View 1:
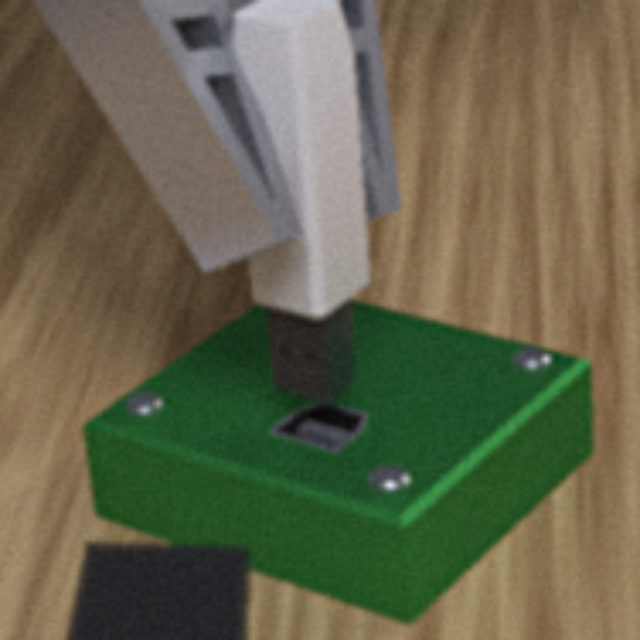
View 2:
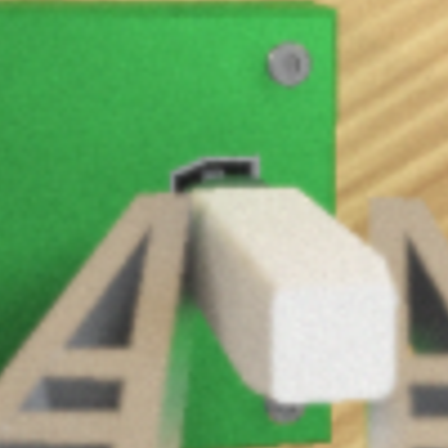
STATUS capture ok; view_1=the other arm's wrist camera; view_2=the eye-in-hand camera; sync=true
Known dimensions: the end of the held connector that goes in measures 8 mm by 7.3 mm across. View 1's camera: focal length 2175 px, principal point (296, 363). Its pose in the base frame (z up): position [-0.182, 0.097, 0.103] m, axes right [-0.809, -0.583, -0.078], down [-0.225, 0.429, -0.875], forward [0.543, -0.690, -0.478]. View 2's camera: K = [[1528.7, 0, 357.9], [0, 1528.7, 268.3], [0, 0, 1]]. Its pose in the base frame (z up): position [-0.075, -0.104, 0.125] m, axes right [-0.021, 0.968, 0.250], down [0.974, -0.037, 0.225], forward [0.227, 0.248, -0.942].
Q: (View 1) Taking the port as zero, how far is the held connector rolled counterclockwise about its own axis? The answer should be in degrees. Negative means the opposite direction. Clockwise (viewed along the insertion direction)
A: 0
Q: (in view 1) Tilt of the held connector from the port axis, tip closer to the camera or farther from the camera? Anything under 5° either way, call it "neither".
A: neither
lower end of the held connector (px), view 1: (319, 383)
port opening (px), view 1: (323, 424)
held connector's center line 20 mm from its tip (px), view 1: (306, 229)
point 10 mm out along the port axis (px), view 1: (317, 350)
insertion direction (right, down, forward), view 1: [0.08, 0.87, 0.48]
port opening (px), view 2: (214, 203)
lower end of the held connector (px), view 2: (221, 216)
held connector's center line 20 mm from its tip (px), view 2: (260, 261)
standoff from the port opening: 5.4 mm
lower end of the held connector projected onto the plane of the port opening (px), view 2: (212, 206)
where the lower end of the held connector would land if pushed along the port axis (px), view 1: (323, 423)
